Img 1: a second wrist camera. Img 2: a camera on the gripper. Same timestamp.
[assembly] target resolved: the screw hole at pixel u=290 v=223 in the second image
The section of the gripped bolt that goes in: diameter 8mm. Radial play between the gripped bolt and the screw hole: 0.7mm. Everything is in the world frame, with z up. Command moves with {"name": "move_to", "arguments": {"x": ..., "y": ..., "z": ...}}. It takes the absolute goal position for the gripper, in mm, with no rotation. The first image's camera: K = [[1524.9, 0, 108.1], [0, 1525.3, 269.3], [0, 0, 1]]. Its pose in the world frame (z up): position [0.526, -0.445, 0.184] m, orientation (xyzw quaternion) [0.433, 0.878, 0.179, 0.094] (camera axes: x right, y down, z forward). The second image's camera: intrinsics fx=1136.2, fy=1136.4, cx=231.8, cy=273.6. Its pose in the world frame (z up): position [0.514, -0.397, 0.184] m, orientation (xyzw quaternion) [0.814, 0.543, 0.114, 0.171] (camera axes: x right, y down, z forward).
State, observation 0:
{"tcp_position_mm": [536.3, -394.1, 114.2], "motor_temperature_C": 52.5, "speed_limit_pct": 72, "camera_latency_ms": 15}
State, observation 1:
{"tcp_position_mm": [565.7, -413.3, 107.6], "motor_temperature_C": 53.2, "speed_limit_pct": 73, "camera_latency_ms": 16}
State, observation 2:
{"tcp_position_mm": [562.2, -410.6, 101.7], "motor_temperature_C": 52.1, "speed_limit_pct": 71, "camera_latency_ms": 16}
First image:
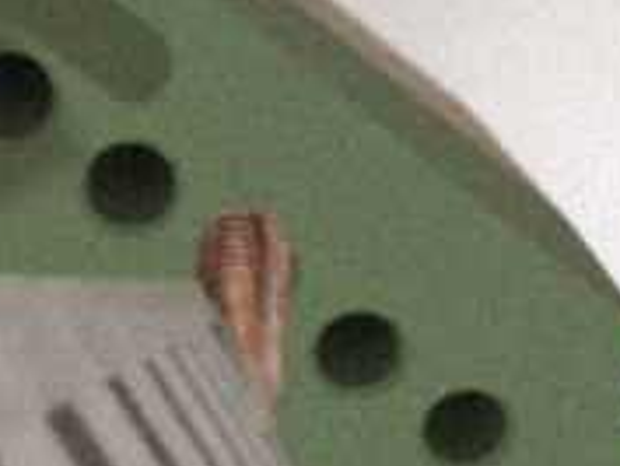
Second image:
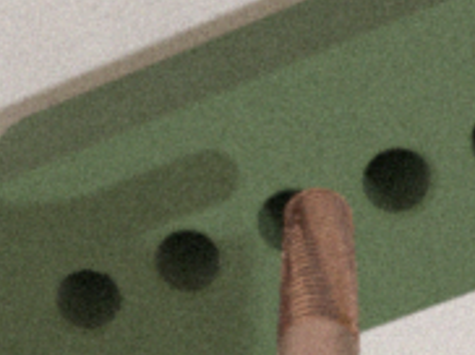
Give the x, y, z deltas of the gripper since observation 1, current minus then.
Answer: [-3.5, 2.7, -5.9]
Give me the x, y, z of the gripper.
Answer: [562.2, -410.6, 101.7]
